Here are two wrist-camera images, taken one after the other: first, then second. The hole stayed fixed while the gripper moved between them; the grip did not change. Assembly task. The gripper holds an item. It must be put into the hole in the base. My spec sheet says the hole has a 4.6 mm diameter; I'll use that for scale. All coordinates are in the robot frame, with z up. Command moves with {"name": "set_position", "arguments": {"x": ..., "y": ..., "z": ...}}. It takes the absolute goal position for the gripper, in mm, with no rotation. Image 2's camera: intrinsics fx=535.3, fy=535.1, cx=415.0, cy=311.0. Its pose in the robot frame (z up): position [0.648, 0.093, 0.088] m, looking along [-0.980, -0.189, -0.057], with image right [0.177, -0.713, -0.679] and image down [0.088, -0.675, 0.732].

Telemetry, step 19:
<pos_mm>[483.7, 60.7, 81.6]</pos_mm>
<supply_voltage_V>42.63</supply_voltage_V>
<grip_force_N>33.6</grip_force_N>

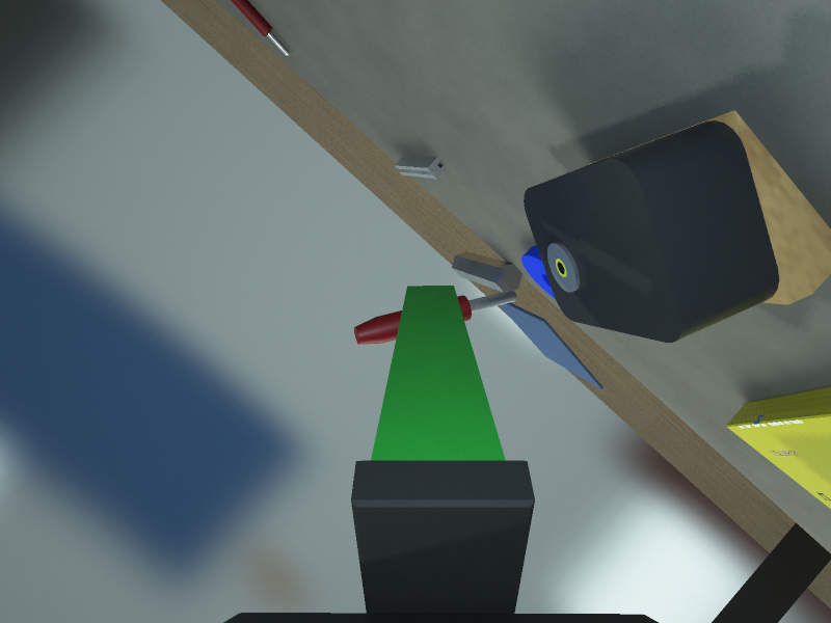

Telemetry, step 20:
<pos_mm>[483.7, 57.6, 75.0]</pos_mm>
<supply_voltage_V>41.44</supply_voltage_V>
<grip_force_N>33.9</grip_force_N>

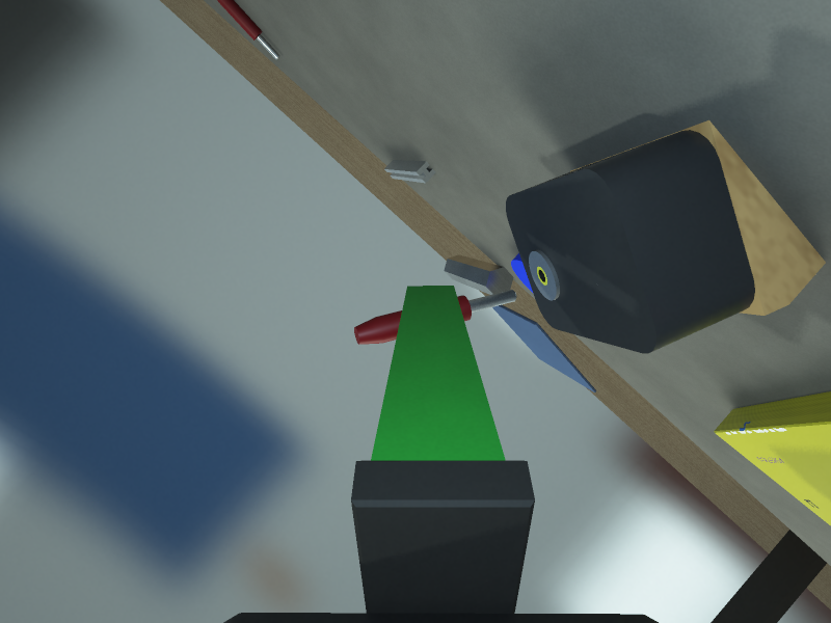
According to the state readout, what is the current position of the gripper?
[483.7, 57.6, 75.0]
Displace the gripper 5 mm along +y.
{"name": "set_position", "arguments": {"x": 483.7, "y": 62.6, "z": 75.0}}
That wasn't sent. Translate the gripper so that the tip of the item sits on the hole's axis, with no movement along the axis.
{"name": "set_position", "arguments": {"x": 479.9, "y": 59.1, "z": 74.3}}
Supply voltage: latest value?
41.44 V
